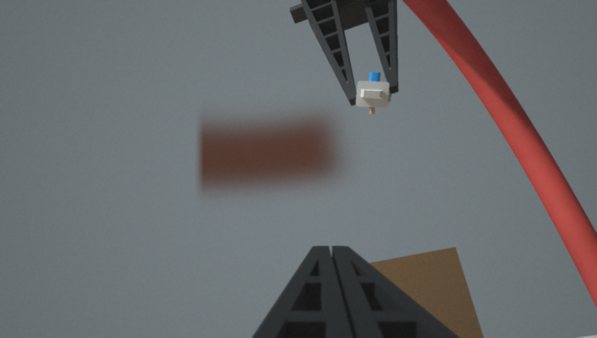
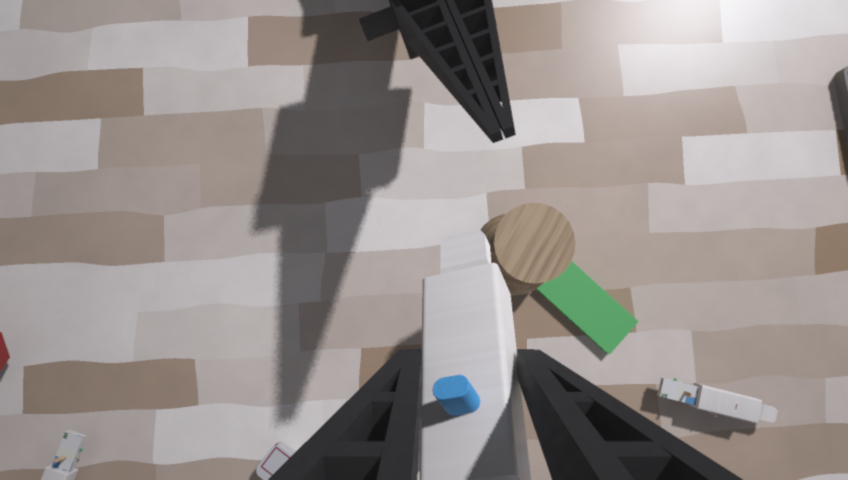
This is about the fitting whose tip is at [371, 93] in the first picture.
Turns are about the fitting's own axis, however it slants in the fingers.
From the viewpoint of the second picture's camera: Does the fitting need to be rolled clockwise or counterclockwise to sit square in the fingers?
Clockwise
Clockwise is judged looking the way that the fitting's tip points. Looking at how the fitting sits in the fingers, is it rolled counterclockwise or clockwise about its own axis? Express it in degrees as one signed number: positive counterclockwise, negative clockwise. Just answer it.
20
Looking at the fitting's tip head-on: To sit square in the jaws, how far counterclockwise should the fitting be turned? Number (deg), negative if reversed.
20
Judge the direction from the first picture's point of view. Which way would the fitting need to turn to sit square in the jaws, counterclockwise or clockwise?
Counterclockwise
